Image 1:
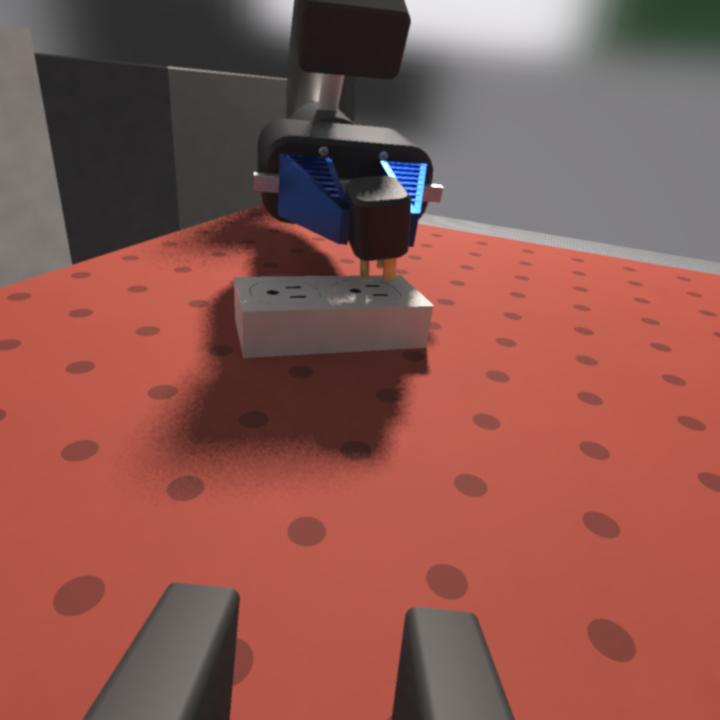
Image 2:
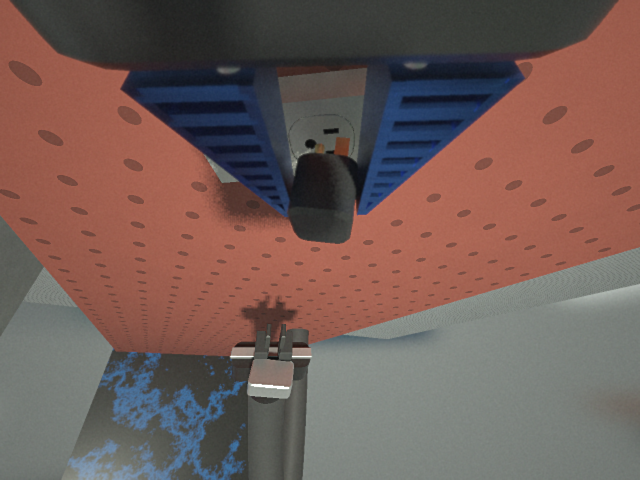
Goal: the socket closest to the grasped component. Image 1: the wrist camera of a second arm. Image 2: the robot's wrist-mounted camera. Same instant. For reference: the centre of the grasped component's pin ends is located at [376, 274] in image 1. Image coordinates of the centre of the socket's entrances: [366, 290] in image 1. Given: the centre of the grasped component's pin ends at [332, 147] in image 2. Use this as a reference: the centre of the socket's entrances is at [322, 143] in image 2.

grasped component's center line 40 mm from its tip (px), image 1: [377, 197]
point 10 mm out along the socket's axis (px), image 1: [368, 271]
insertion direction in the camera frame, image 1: [-0.09, 0.88, 0.47]
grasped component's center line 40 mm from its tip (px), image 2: [321, 220]
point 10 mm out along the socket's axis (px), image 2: [322, 156]
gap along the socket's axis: 7.2 mm
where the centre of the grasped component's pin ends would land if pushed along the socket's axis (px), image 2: [331, 137]
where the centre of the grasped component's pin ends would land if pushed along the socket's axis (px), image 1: [374, 288]

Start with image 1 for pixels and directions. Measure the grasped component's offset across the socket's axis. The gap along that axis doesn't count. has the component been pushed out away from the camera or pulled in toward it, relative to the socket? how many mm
pushed out away from the camera, 4.4 mm

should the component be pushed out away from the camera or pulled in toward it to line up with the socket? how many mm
pulled in toward the camera, 4.4 mm

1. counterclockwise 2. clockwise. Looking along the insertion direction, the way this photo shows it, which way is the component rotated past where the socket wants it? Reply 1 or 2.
2

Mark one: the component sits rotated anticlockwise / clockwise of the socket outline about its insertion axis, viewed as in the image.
clockwise

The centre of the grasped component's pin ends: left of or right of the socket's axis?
right

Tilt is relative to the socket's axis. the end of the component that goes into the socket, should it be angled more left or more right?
left

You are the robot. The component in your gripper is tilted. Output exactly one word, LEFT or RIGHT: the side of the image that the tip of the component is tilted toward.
RIGHT

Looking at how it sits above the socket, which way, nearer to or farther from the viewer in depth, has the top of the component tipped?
Toward the viewer

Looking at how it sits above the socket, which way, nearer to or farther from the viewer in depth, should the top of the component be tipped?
Away from the viewer

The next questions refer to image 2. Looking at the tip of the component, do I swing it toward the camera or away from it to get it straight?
Away

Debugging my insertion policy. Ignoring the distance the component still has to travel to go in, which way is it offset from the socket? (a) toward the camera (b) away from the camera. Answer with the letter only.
a
